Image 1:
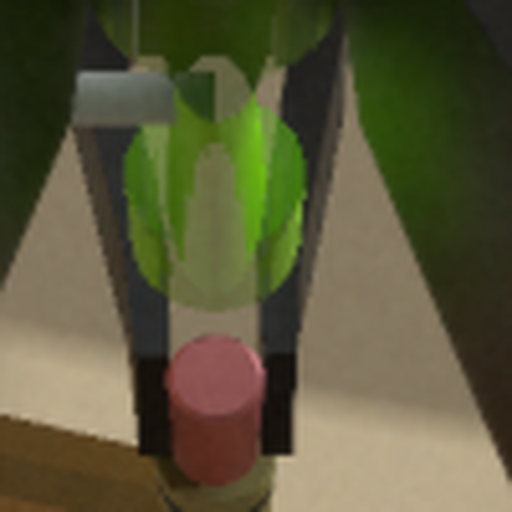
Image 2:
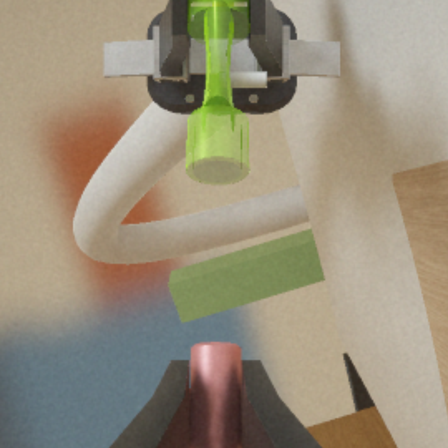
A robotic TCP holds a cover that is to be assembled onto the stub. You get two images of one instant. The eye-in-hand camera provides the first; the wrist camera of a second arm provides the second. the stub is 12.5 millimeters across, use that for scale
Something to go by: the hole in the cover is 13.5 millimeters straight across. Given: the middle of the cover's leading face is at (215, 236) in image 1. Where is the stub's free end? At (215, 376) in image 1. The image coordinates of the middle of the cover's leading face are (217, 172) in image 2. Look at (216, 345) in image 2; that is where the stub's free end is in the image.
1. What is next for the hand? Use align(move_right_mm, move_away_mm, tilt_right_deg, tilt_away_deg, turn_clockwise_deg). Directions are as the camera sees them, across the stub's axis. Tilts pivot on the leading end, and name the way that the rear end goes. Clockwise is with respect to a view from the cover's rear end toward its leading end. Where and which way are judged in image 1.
align(0.0, 0.0, 0, 0, 0)
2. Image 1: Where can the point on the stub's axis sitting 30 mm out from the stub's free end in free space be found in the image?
(215, 294)
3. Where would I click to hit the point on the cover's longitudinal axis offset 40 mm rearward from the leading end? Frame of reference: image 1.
(215, 51)
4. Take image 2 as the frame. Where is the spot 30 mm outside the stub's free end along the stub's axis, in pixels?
(217, 230)
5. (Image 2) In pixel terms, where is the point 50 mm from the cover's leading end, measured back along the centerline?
(218, 33)
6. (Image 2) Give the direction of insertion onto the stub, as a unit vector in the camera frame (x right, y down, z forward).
[-0.01, 0.97, -0.26]
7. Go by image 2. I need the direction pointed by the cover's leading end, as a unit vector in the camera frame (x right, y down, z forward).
[-0.01, 0.97, -0.26]
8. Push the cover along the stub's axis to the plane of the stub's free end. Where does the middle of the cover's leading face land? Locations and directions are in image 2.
(216, 345)
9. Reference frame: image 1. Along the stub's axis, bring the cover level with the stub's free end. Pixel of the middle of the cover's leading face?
(215, 376)
